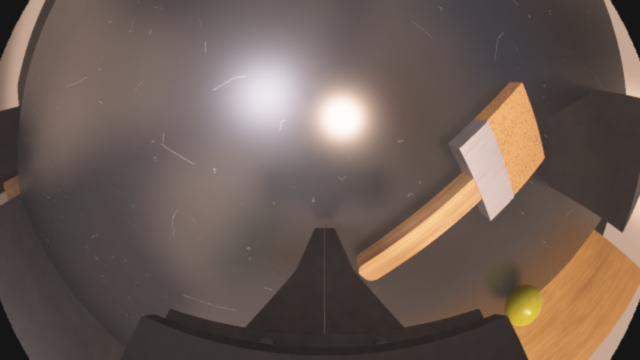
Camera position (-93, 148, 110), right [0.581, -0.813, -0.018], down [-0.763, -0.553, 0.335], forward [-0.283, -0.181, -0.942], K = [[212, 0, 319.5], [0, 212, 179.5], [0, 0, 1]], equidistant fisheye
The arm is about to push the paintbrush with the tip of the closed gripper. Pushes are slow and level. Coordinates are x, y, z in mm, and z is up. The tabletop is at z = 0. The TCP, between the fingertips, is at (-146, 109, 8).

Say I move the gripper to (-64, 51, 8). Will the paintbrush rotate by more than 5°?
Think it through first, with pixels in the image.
The push goes from (324, 230) to (478, 176).
In the image, it goes mostly right.
The center of mass is at (481, 176).
The push's line passes through the center of mass.
Pushing right, through the center of mass, slides it with almost no turn.
Answer: No

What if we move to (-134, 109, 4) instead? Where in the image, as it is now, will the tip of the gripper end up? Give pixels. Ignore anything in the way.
(337, 211)

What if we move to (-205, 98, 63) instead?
(275, 359)

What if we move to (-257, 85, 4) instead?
(272, 320)

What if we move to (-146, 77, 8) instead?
(365, 254)
